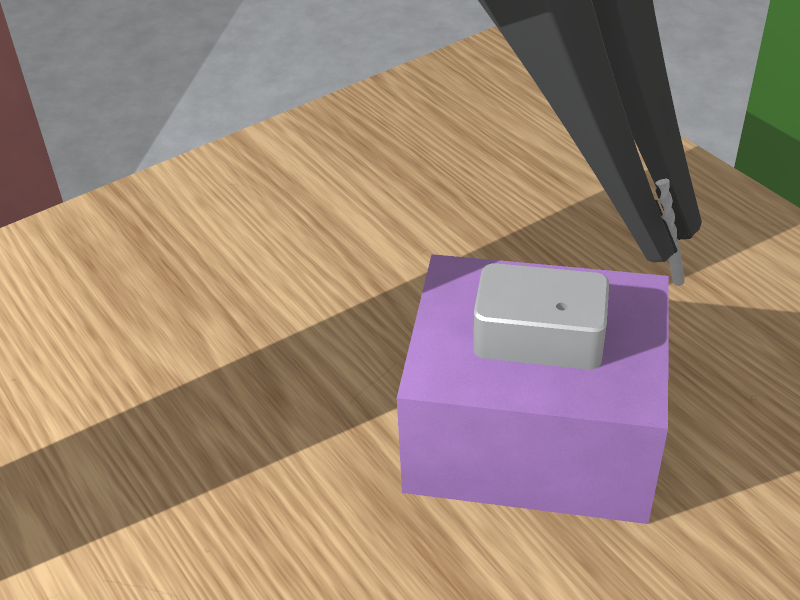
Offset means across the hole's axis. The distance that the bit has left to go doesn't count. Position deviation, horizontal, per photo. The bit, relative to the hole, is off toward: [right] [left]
Right
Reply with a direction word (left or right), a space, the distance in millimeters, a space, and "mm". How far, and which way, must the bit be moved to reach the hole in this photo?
left 38.9 mm
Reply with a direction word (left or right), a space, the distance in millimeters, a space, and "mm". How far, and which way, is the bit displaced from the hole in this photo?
right 38.9 mm
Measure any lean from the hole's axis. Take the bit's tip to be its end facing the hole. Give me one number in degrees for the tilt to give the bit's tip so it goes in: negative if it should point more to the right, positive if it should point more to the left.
+10°
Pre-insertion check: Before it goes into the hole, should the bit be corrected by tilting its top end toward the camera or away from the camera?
Its top end should be tilted 23° away from the camera.
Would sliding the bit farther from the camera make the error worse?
No
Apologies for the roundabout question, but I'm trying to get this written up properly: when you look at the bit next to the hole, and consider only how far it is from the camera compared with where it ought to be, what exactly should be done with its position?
Move it farther from the camera
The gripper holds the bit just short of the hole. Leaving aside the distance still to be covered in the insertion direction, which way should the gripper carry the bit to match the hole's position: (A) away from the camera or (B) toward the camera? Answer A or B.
A
